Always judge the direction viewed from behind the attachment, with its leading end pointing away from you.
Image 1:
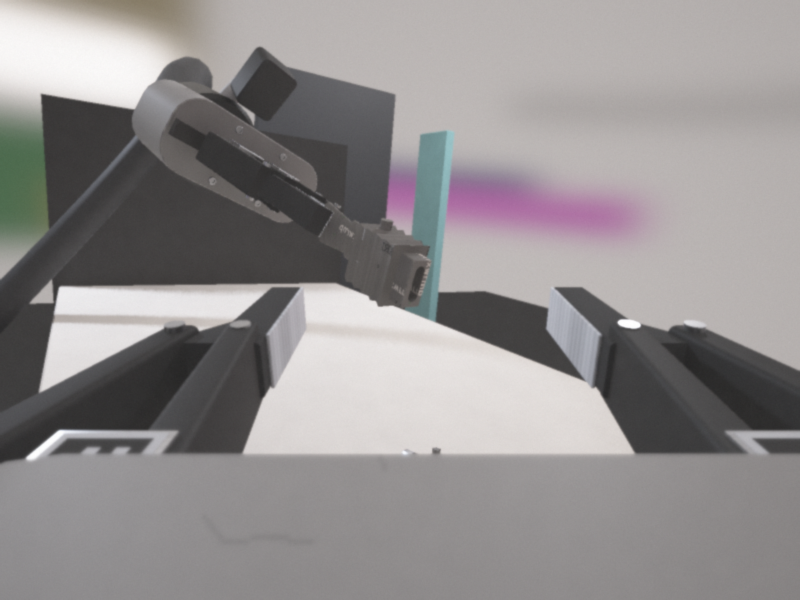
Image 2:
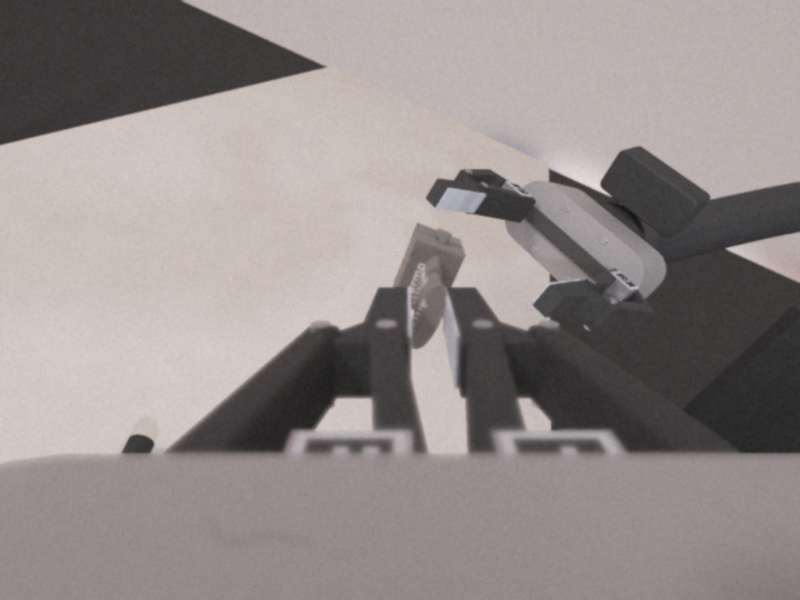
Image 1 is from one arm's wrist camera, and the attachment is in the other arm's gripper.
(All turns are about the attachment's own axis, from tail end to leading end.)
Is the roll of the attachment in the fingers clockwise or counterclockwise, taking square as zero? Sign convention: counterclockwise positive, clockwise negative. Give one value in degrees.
-21
